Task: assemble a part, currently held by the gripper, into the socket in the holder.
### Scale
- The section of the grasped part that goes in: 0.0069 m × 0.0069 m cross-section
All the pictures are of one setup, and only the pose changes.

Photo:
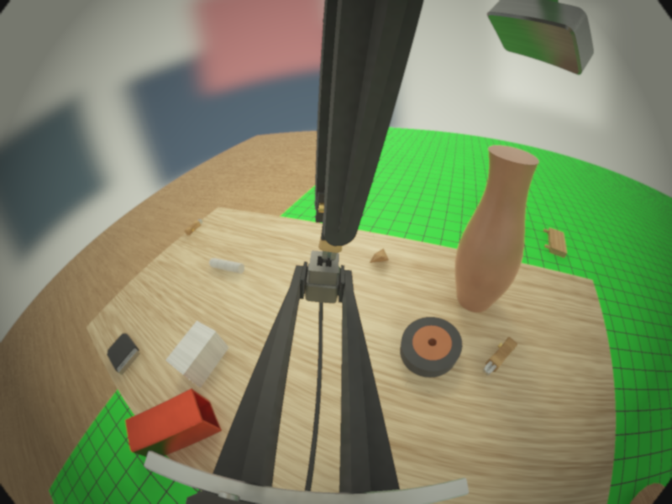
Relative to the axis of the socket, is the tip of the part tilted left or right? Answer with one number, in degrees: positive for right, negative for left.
-2
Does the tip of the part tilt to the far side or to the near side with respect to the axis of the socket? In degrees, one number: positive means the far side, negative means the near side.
0
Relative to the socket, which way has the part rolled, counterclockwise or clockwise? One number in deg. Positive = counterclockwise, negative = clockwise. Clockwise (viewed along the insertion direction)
-2
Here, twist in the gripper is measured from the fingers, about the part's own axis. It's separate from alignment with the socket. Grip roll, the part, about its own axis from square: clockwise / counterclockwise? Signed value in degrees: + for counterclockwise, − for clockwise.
-18
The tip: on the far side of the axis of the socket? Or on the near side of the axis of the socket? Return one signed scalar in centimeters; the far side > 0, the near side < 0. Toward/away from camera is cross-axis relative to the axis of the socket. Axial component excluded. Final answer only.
0.10
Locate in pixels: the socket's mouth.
(324, 261)
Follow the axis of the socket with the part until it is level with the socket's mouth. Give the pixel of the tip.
(328, 260)

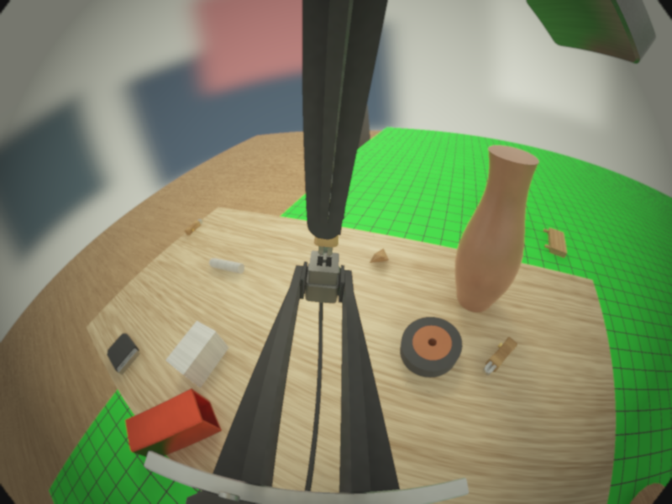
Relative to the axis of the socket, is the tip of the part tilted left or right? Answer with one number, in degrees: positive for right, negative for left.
0
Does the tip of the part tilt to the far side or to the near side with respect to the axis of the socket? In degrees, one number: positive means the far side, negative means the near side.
0
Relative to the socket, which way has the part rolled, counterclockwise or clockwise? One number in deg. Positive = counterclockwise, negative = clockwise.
0
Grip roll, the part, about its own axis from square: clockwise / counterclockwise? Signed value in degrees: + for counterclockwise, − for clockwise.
6
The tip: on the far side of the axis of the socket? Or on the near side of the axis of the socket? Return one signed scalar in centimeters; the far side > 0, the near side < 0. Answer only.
0.00
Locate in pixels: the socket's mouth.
(324, 261)
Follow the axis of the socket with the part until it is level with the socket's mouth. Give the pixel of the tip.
(324, 261)

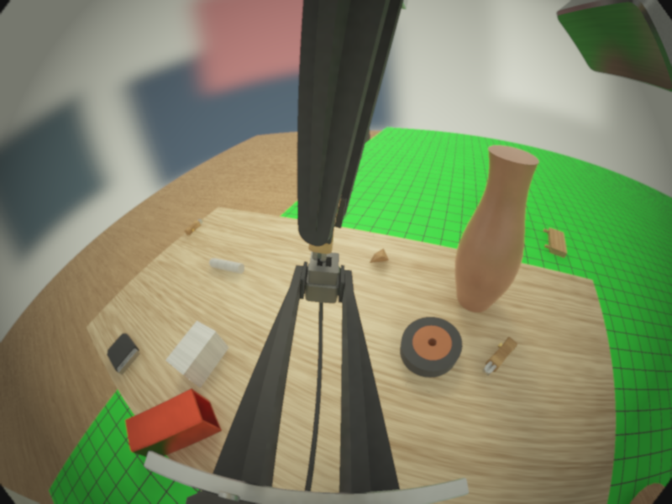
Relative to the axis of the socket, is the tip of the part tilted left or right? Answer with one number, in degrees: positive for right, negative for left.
-2
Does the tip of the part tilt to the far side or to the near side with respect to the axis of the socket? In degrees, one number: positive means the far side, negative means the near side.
1
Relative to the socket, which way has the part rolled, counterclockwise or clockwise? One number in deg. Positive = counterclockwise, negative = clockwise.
-3
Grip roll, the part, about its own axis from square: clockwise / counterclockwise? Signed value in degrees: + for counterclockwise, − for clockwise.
17
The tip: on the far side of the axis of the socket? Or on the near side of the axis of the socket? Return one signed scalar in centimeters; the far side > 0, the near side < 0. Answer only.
0.03
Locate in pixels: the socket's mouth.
(324, 261)
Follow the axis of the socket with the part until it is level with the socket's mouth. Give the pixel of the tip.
(319, 260)

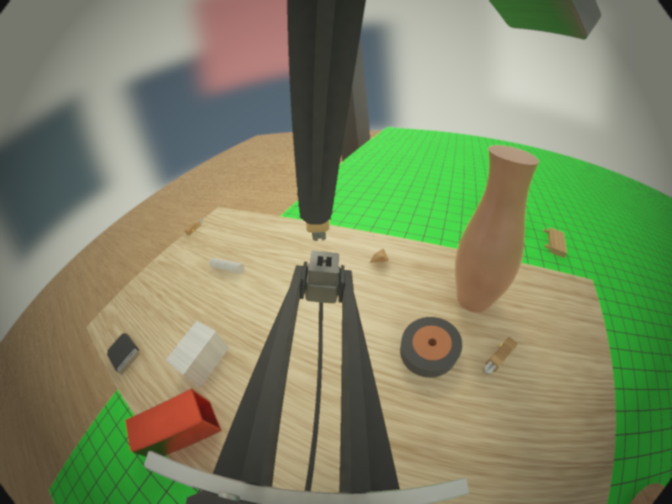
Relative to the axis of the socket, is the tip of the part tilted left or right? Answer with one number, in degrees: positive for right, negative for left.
9
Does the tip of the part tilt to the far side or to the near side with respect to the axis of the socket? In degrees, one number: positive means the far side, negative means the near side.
2
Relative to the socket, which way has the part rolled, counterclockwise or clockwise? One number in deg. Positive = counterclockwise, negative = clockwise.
5
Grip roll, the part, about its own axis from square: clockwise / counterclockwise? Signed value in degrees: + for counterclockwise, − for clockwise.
0
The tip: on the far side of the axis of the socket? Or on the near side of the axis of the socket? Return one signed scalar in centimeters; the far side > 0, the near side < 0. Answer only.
0.82
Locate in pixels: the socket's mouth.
(324, 261)
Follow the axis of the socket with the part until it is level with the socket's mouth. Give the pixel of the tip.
(318, 250)
